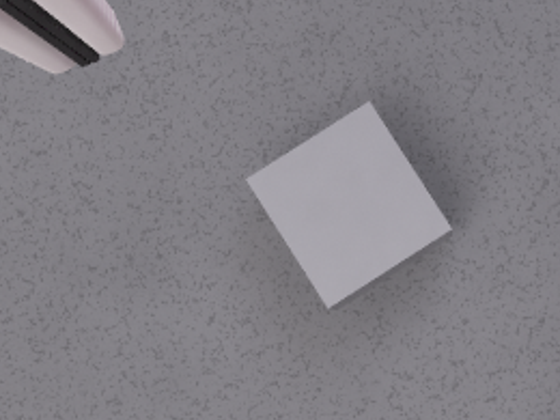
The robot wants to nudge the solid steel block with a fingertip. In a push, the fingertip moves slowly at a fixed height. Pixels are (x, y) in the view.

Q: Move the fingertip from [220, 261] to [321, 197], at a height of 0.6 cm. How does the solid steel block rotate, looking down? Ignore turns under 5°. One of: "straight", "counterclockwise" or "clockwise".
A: clockwise
